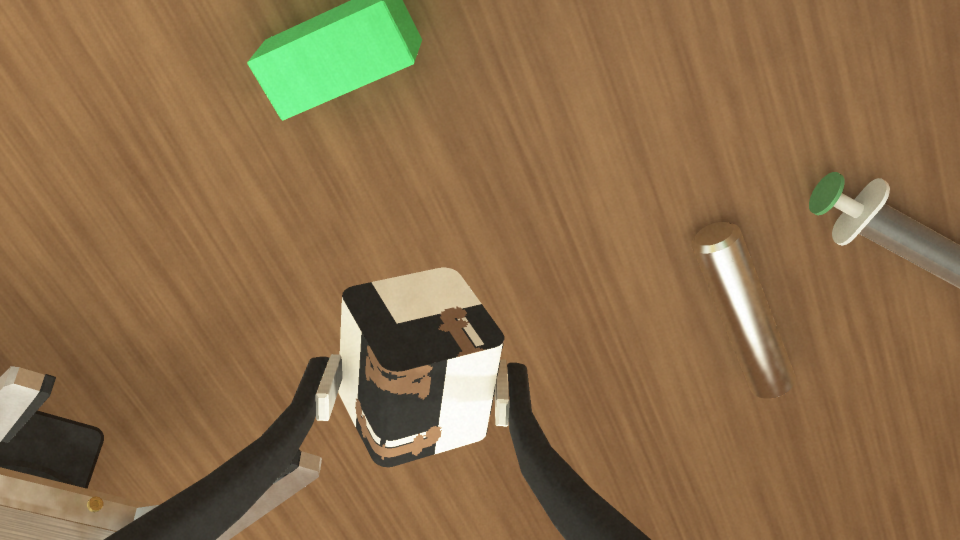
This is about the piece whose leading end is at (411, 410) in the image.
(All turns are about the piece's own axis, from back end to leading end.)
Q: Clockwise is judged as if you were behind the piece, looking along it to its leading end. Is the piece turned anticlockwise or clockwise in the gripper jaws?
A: anticlockwise
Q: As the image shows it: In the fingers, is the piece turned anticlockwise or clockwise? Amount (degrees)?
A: anticlockwise, 27 degrees
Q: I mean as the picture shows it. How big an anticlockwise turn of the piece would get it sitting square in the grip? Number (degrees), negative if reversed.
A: -27
